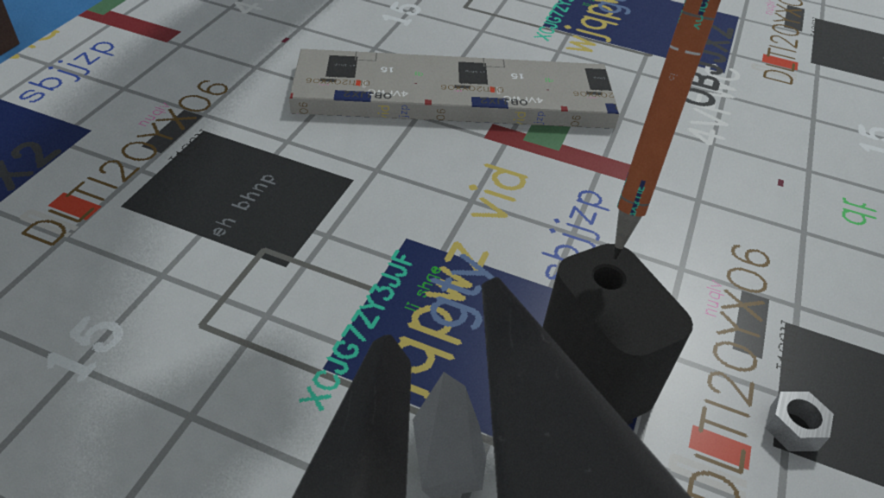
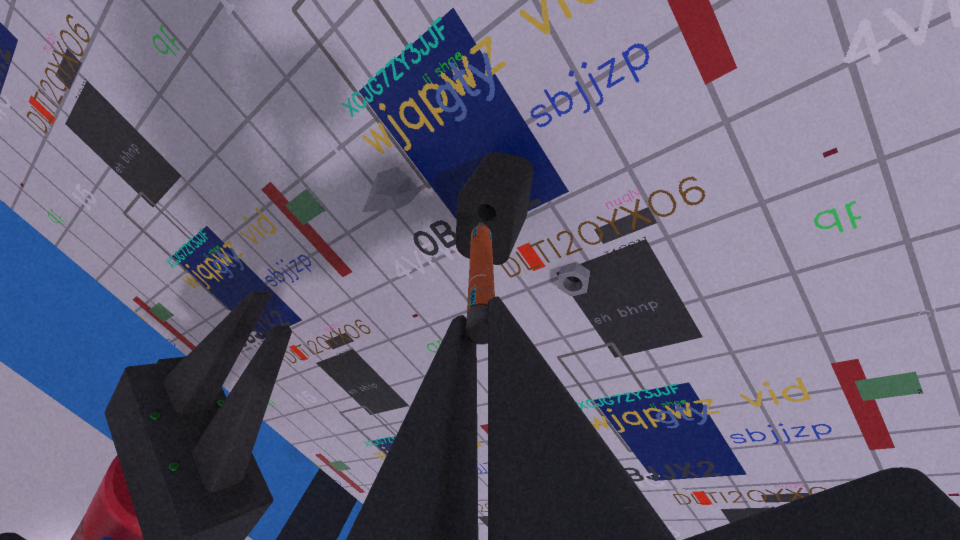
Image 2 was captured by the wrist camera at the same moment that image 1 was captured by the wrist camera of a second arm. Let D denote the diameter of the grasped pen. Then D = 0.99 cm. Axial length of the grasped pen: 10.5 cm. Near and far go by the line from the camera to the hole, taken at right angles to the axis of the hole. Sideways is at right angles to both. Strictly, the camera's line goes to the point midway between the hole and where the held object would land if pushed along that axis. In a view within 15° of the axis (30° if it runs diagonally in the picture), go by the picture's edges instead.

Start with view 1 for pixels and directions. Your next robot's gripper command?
Tilt the grasped pen's rear end 21° towards the camera, pivoting on its leading end. Then guide it straight in.
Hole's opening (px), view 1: [609, 276]
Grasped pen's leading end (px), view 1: [614, 258]
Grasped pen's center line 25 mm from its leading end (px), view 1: [637, 193]
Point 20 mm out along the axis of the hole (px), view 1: [622, 237]
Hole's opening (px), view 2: [486, 213]
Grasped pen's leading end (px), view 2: [481, 221]
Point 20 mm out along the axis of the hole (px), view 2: [474, 233]
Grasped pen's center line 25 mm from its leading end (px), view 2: [481, 239]
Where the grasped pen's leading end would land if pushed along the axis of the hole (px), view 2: [486, 213]
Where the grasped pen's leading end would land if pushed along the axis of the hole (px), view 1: [608, 276]
